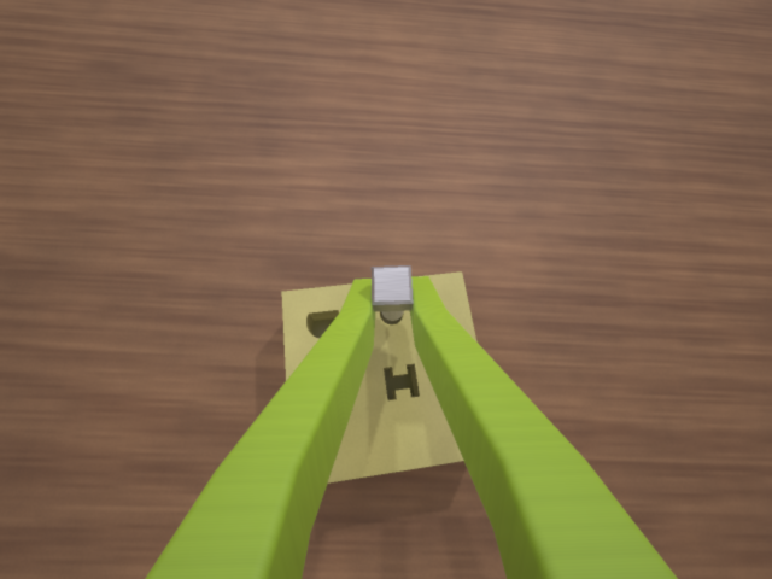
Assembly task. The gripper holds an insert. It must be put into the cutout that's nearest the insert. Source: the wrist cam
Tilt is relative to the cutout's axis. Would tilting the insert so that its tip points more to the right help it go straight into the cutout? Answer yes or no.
no
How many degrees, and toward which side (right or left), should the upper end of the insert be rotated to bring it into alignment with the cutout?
5° to the right
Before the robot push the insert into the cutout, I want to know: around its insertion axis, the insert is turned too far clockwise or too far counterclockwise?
Too far clockwise
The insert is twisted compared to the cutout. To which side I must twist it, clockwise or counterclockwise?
Counterclockwise
